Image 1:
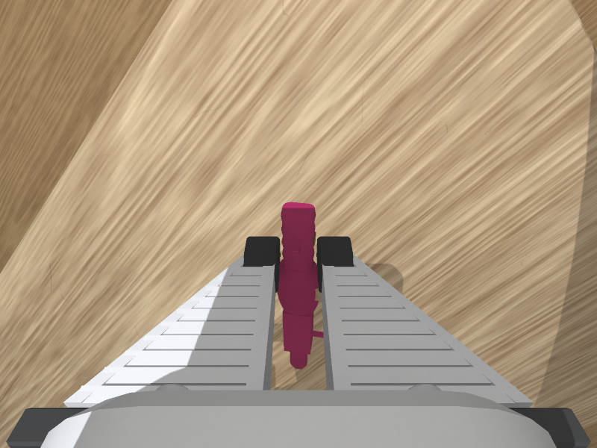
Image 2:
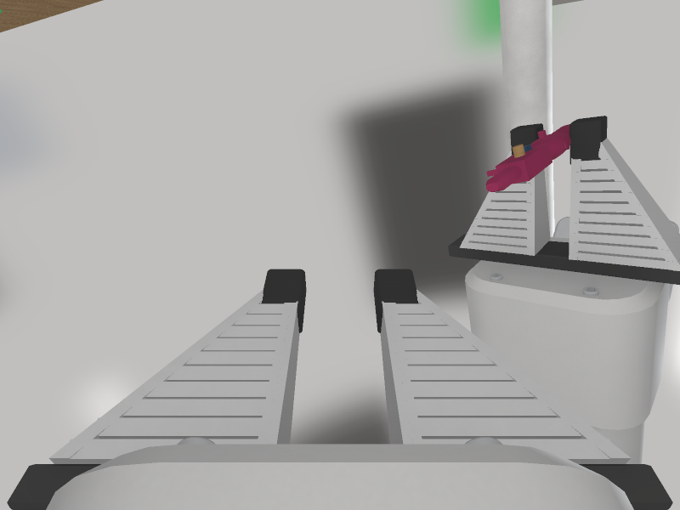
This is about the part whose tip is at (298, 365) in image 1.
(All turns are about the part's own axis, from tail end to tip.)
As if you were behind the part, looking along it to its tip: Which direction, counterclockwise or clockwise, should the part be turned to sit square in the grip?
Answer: counterclockwise
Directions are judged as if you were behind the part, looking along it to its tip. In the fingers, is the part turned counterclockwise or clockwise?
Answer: clockwise
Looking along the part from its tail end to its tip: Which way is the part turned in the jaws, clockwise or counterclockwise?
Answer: clockwise
